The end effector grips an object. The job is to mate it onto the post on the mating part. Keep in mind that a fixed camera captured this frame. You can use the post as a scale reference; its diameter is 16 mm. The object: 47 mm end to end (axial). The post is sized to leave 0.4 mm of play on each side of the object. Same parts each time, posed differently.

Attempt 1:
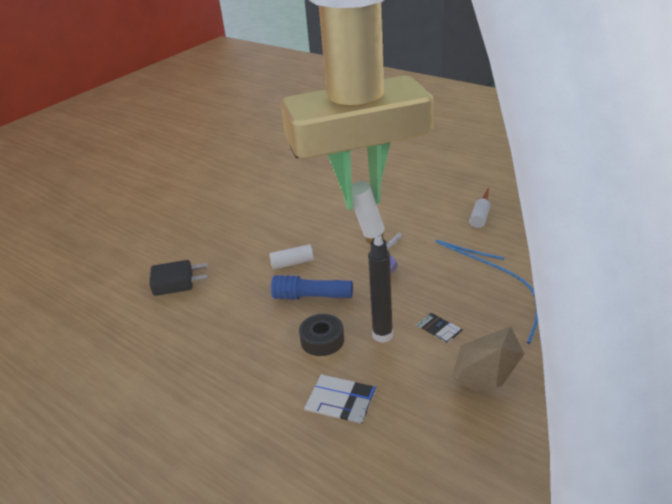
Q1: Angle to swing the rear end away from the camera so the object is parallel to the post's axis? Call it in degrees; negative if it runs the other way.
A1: 4.2
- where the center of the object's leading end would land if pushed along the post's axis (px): (374, 235)
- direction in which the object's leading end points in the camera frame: [0.31, 0.73, 0.61]
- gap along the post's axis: 5.2 mm

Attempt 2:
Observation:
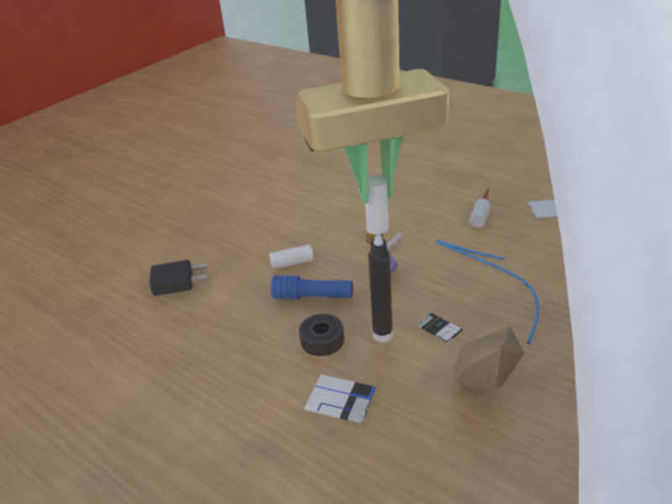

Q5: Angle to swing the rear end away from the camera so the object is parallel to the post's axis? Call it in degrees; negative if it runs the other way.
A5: 0.0
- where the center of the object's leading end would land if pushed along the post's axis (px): (378, 235)
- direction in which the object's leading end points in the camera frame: [0.08, 0.81, 0.58]
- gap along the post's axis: 7.7 mm

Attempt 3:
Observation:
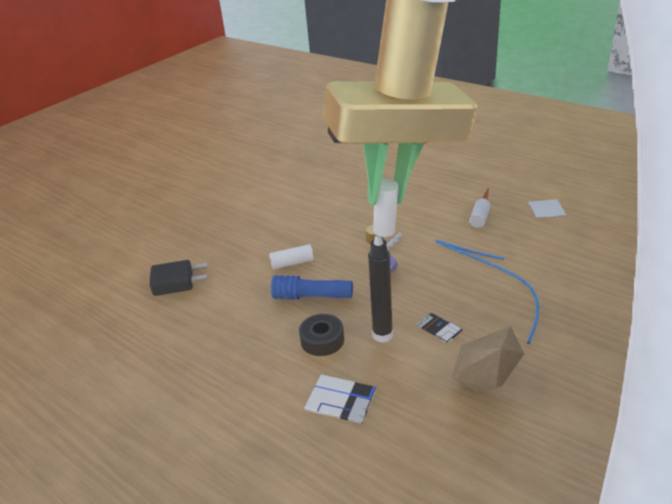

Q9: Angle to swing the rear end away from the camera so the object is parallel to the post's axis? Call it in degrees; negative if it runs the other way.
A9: 3.9
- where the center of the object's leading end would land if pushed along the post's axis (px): (384, 234)
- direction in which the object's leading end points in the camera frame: [0.01, 0.77, 0.64]
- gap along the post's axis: 4.2 mm

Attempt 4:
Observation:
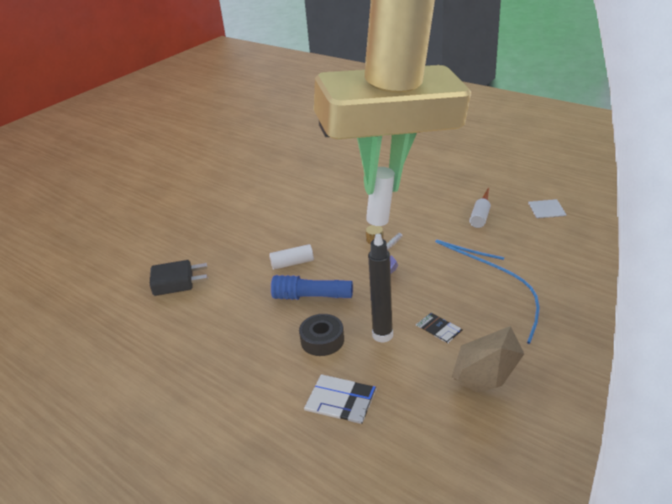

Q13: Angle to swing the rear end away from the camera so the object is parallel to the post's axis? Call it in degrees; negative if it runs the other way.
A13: 2.5
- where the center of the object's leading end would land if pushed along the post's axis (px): (378, 235)
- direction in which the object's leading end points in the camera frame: [-0.06, 0.78, 0.62]
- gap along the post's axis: 16.5 mm

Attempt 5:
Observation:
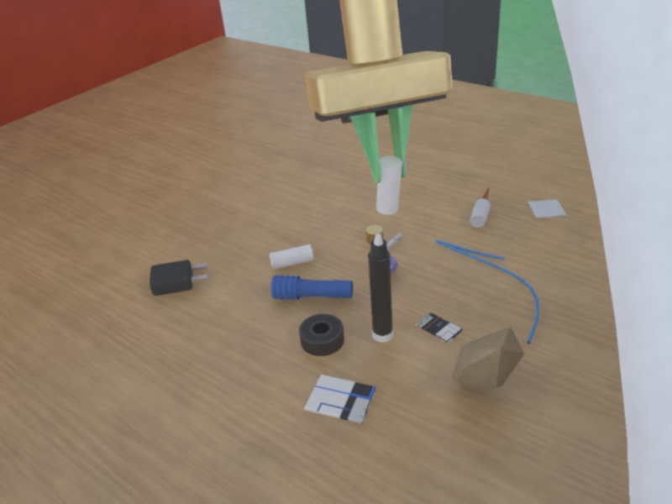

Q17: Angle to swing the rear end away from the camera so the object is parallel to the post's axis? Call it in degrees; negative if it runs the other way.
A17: 2.8
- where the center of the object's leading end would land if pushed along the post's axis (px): (387, 227)
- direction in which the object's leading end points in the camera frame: [-0.02, 0.78, 0.63]
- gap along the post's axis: 19.6 mm

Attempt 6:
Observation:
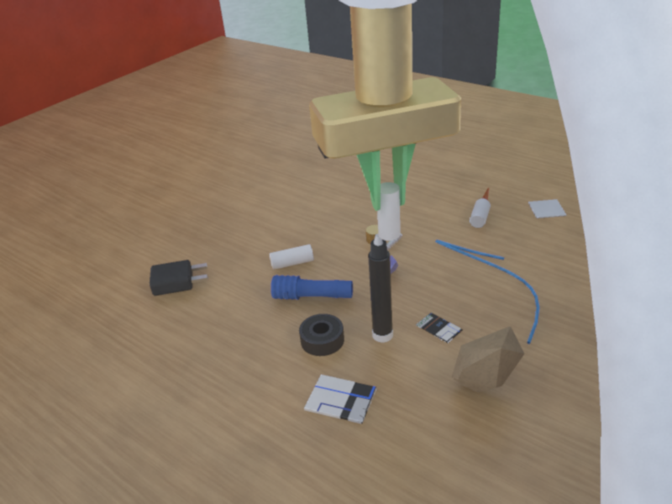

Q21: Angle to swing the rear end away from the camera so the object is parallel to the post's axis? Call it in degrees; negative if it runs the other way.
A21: 1.0
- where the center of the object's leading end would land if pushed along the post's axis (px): (389, 234)
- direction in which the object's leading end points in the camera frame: [0.08, 0.80, 0.60]
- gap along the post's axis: 0.3 mm

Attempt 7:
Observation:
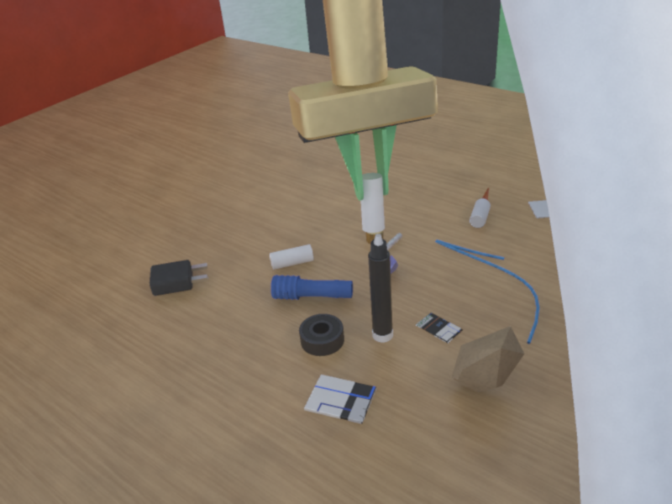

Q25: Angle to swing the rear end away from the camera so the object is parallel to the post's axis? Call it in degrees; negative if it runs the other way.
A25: -11.9
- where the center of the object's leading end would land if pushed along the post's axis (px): (374, 237)
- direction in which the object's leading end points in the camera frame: [0.07, 0.91, 0.40]
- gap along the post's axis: 9.7 mm

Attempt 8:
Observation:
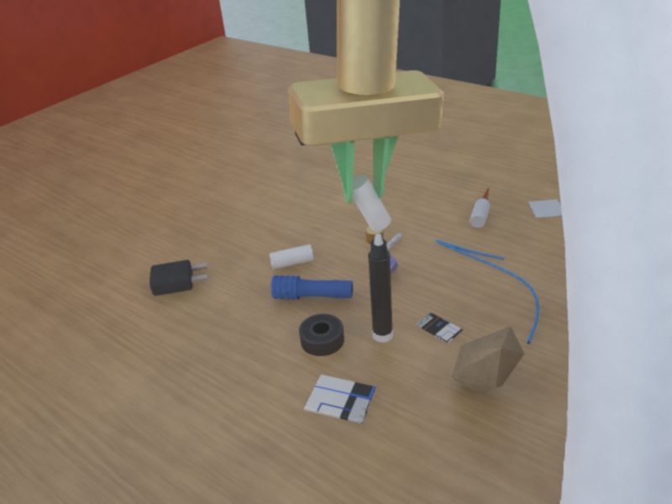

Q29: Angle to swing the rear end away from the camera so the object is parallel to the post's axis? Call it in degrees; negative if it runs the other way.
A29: 4.5
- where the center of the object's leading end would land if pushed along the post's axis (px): (381, 237)
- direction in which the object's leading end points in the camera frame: [0.46, 0.68, 0.57]
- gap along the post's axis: 14.7 mm
